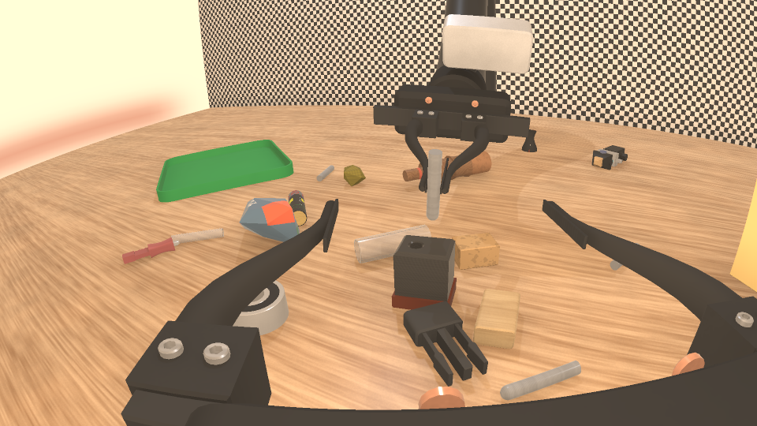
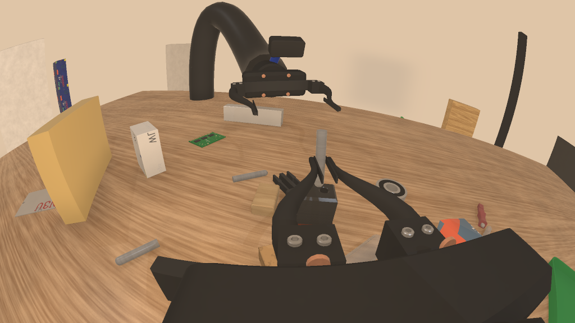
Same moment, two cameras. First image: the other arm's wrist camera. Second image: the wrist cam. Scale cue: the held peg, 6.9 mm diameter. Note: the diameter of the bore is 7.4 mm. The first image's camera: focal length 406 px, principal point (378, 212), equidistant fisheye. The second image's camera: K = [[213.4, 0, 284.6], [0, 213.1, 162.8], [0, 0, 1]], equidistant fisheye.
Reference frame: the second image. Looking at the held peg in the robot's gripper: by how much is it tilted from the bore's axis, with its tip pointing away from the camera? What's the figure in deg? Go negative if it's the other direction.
-8
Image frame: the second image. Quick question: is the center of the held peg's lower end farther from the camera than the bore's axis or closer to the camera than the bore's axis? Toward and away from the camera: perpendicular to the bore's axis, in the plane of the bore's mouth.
closer
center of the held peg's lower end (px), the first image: (432, 219)
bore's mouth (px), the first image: (416, 244)
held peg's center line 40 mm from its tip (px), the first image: (435, 152)
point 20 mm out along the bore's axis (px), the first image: (415, 210)
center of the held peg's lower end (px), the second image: (318, 186)
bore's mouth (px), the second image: (324, 189)
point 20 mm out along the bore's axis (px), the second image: (328, 167)
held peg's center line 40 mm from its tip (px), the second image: (321, 130)
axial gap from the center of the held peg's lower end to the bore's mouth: 10 mm
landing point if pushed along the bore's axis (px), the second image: (316, 198)
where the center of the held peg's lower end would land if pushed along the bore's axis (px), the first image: (432, 236)
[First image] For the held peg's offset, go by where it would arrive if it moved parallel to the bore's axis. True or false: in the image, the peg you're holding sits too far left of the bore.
False
